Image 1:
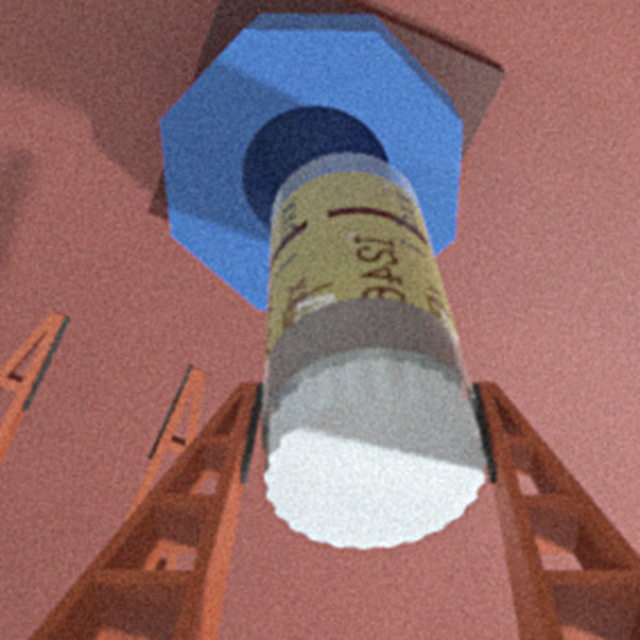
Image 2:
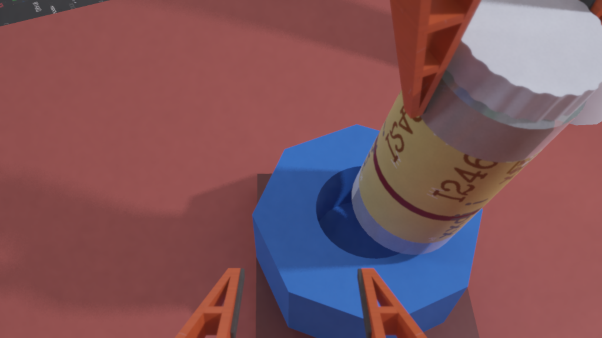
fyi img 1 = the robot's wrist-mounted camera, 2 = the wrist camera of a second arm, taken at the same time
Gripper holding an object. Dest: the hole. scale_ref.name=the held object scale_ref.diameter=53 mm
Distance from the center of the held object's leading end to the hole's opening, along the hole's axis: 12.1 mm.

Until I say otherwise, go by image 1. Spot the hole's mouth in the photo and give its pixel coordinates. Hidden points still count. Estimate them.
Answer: (316, 179)
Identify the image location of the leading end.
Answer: (346, 217)
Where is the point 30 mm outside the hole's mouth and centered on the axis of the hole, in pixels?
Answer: (310, 208)
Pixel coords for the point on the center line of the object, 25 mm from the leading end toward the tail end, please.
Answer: (350, 255)
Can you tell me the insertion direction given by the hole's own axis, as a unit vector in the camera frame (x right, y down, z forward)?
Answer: [0.00, -0.40, 0.92]
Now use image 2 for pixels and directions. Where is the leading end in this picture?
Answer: (403, 204)
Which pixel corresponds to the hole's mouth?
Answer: (370, 209)
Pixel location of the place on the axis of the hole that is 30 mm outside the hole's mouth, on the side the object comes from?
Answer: (378, 175)
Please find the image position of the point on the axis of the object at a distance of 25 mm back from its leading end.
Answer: (422, 179)
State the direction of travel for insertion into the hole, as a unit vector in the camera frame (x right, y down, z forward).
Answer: [-0.02, 0.59, 0.81]
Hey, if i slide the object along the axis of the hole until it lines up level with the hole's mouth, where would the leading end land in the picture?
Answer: (399, 217)
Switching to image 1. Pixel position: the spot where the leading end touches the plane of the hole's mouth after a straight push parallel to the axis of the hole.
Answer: (346, 205)
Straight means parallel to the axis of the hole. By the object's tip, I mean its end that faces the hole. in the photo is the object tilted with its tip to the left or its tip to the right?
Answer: left
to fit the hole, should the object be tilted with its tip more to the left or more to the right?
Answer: right
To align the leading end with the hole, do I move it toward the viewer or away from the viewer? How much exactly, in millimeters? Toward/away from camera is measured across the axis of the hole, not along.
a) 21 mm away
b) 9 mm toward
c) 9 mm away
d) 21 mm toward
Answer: b
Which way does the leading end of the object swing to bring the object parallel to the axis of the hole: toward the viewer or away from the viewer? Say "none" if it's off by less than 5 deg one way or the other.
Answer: Away
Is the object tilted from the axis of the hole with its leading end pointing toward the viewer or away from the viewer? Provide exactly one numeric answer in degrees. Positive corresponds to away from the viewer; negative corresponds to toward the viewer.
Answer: -8
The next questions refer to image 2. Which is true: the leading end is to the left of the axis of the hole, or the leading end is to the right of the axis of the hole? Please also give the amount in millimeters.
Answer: Right, 15 mm
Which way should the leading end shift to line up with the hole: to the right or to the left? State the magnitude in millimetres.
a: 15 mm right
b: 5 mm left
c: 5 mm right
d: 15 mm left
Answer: d
